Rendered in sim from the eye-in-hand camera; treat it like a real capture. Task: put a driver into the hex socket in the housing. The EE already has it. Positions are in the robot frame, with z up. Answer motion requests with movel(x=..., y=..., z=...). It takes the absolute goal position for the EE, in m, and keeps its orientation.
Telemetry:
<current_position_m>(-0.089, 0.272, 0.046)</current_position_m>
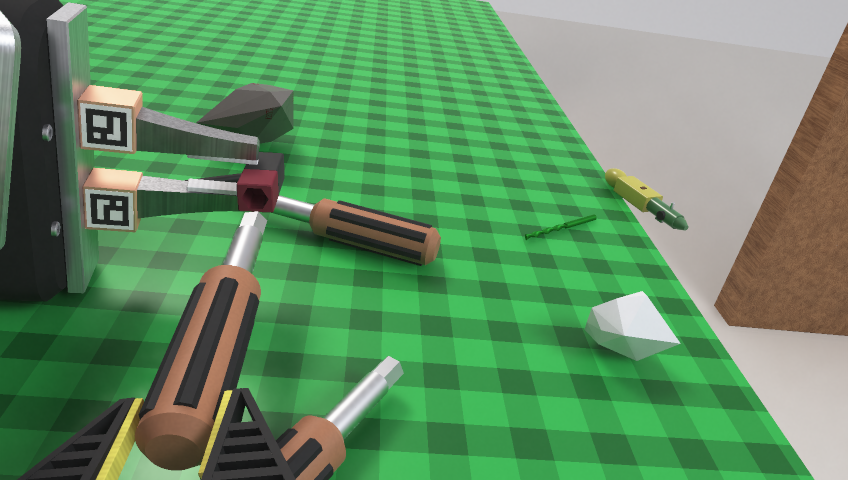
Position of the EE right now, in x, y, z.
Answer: (-0.089, 0.272, 0.046)
